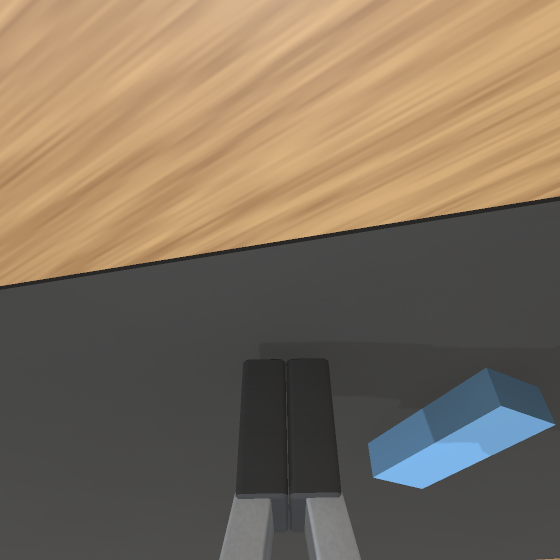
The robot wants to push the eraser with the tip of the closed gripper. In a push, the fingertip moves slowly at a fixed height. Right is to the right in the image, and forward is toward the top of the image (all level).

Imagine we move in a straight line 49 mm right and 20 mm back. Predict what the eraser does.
It slides, and turns clockwise by about 15° (seen from above).

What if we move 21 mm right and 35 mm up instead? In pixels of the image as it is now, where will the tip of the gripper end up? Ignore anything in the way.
[395, 533]

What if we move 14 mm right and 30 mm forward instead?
[354, 306]
